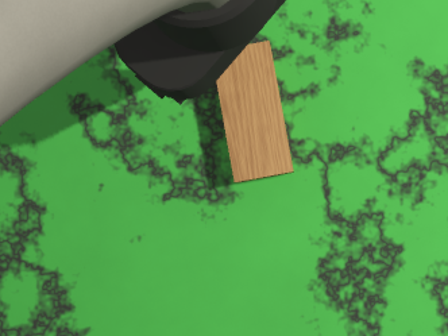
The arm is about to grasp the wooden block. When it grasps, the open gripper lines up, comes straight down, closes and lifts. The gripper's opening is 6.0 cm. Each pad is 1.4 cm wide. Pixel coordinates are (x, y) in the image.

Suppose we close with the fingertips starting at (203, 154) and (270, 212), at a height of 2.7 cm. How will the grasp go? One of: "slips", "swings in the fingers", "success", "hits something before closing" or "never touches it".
never touches it
